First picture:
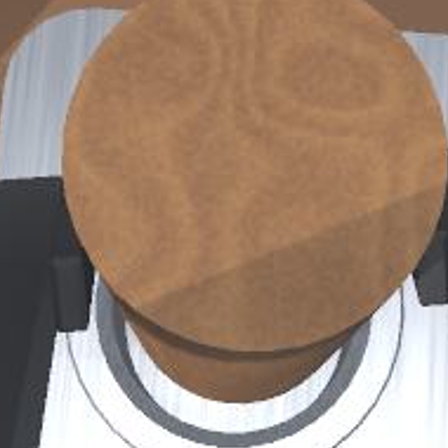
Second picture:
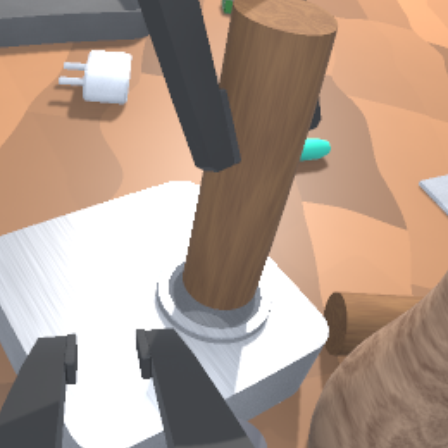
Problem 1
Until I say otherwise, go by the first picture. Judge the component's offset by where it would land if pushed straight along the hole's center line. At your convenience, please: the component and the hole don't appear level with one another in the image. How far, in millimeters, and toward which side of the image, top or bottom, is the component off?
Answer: Toward the top, 1 mm
